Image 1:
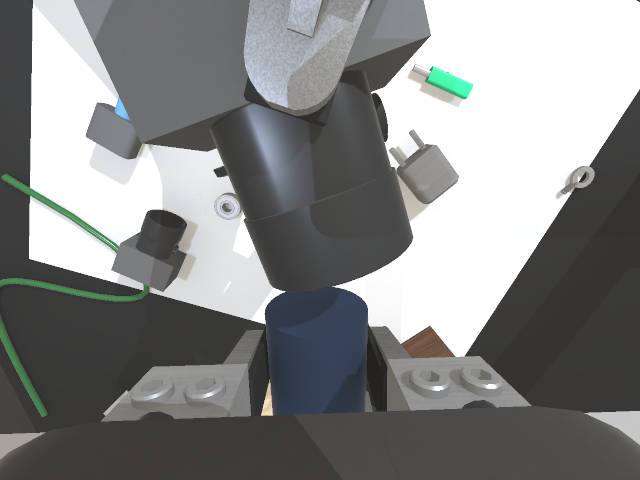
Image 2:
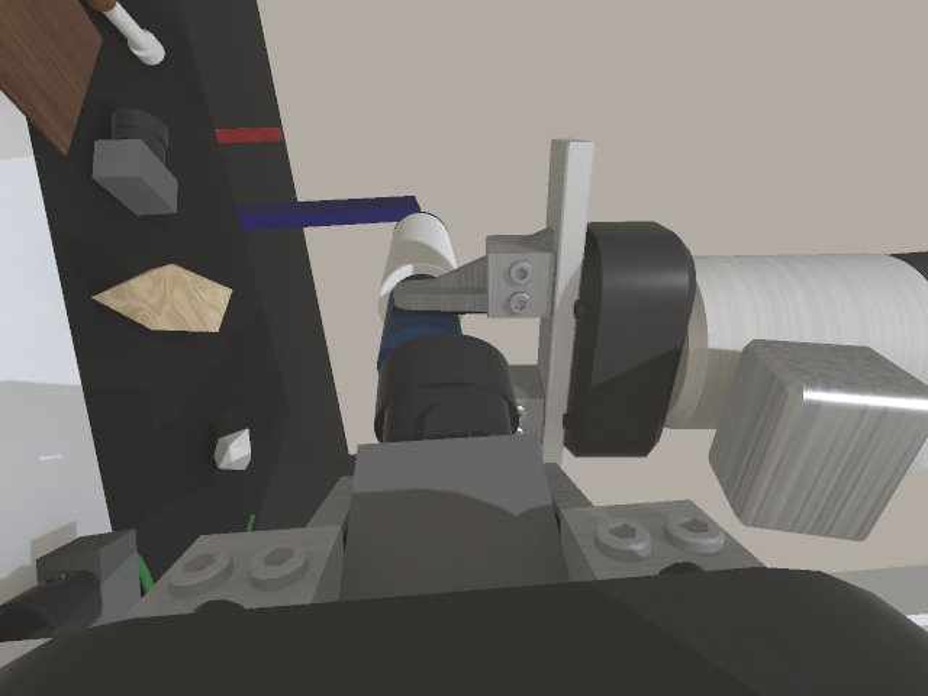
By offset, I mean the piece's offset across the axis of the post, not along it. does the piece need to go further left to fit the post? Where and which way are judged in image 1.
yes
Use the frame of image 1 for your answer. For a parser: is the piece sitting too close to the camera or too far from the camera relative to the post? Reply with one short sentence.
It is too close to the camera.
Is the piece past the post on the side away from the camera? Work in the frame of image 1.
No
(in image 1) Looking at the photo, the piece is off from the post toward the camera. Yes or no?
Yes
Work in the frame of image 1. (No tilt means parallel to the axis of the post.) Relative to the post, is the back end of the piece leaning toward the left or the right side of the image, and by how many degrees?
Toward the left side, 18 degrees
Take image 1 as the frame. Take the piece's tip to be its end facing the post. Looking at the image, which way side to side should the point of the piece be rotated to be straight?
Left
